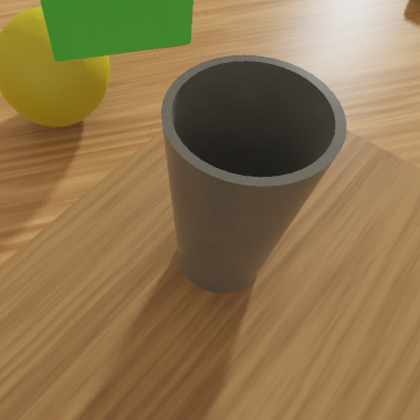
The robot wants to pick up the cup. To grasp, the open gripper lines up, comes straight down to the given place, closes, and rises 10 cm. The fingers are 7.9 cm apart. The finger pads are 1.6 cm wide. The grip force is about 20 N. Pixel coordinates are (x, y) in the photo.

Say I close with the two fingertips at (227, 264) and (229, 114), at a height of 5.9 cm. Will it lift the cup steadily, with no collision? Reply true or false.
true
